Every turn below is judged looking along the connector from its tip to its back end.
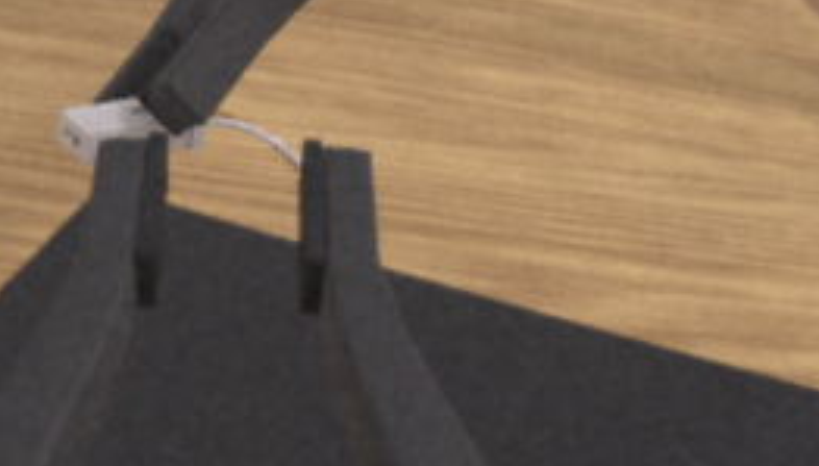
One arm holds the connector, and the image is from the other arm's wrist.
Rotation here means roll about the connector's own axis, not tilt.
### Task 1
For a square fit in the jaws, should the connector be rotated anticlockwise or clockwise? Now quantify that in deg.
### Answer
30° anticlockwise
